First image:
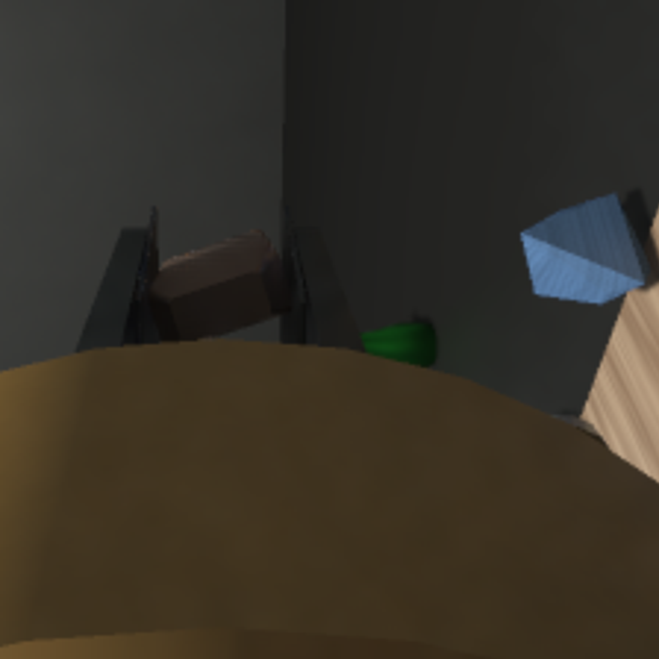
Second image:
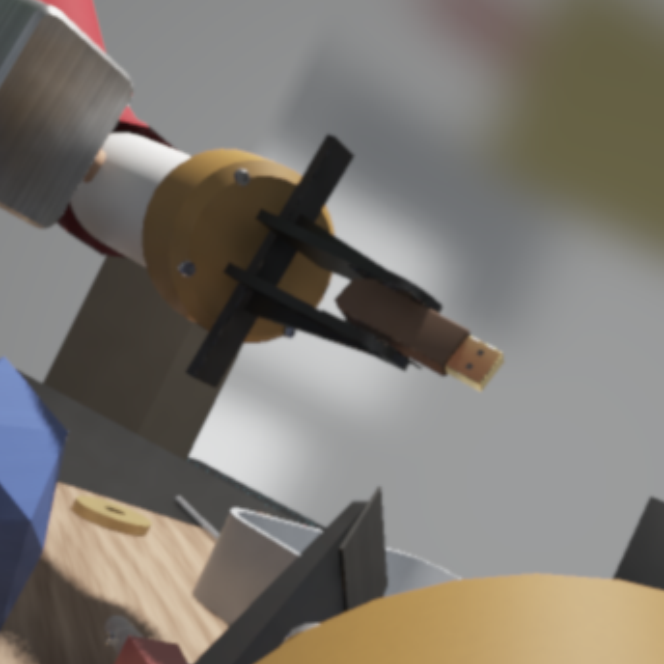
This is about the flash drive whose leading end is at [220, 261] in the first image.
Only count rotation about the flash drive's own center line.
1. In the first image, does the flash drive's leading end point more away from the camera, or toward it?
away

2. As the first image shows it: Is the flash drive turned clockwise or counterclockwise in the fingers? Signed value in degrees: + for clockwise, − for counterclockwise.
-19

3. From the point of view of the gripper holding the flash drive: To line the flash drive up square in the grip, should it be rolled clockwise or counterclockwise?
clockwise

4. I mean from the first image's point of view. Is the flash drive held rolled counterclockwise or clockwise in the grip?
counterclockwise
